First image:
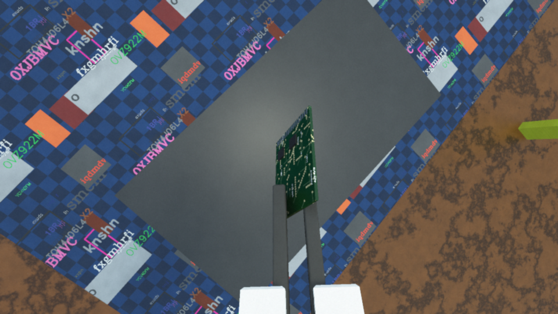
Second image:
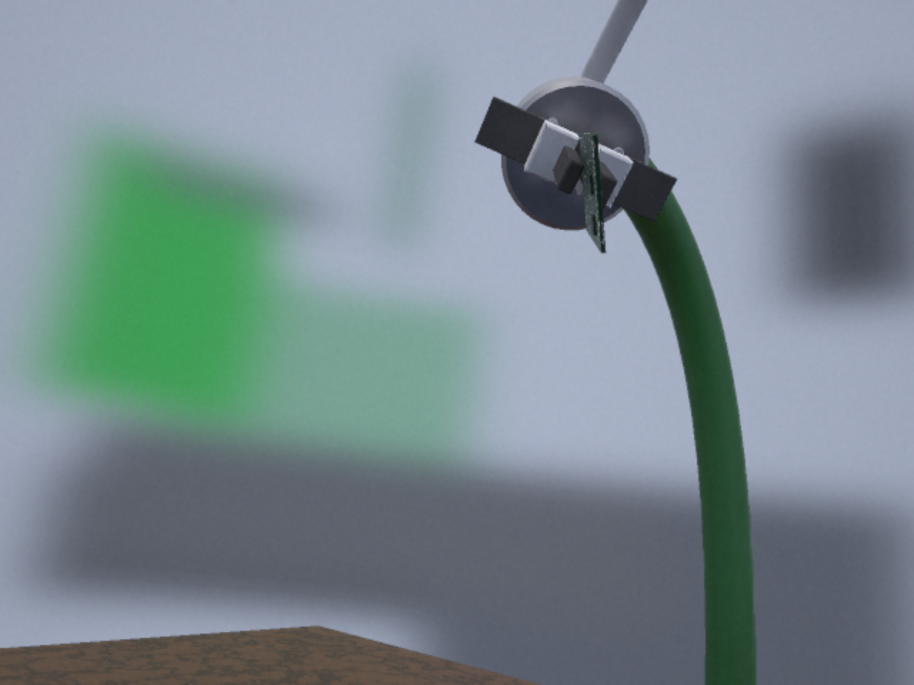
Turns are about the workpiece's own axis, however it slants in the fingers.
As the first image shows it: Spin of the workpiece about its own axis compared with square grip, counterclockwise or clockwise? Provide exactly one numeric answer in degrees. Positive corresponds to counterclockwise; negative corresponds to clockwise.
-31
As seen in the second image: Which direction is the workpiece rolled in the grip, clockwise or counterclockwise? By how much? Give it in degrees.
31° counterclockwise
